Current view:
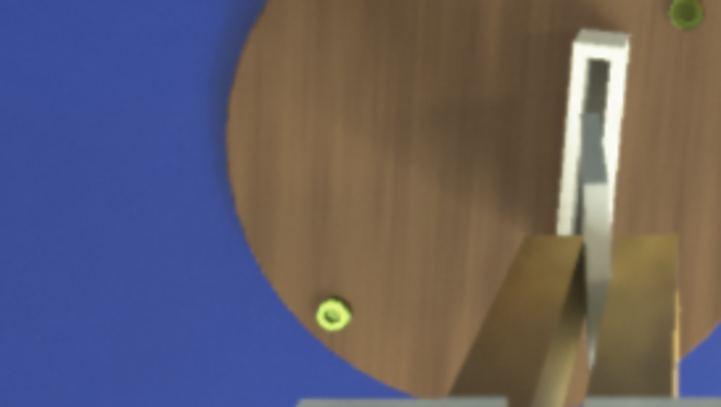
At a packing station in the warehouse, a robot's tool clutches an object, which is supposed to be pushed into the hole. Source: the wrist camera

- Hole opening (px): (588, 170)
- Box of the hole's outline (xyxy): [565, 56, 611, 279]
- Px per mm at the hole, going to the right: 5.6
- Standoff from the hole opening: 0.7 cm
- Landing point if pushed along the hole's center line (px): (595, 211)
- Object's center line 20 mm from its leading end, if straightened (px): (581, 274)
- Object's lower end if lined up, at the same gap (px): (584, 183)
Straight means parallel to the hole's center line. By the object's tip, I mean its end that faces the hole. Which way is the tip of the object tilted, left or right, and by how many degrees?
Left, 6 degrees
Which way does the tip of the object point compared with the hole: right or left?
Left
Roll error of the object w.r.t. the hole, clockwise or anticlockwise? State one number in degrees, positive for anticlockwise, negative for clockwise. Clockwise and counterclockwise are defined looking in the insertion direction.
7
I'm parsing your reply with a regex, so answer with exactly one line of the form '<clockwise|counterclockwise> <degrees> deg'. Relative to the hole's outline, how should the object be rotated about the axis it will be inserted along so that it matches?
clockwise 7 deg
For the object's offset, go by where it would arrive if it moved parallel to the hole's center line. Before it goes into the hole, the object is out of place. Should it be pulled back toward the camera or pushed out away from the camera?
Pulled back
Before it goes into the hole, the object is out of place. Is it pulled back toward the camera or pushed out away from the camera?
Pushed out
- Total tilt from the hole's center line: 6°
